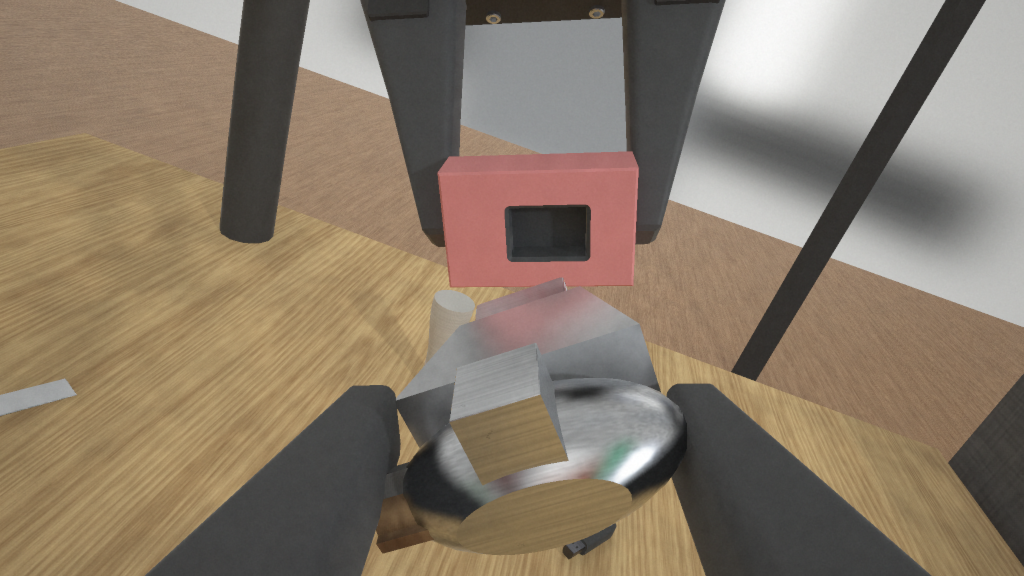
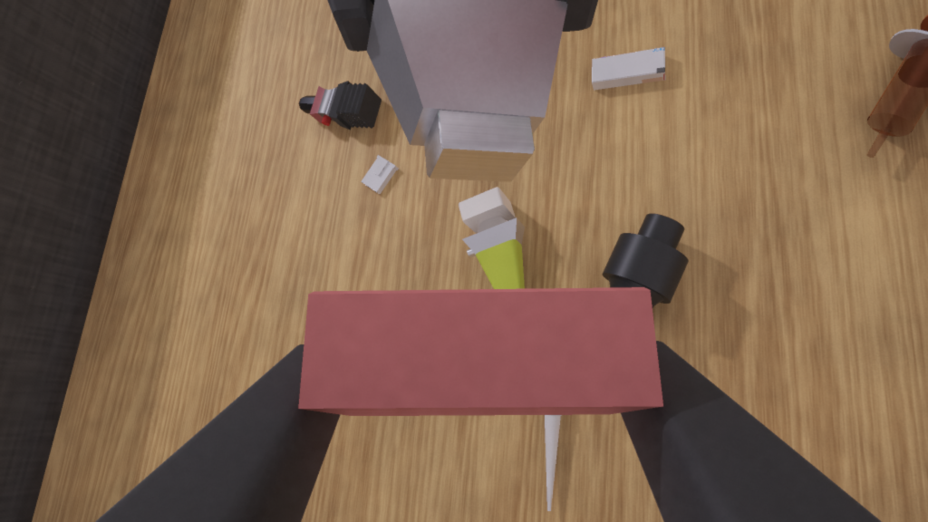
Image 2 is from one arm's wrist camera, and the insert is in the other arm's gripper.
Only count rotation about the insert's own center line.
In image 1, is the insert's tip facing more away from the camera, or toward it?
Away

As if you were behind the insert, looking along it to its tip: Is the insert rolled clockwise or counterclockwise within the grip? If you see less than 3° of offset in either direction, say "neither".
Counterclockwise
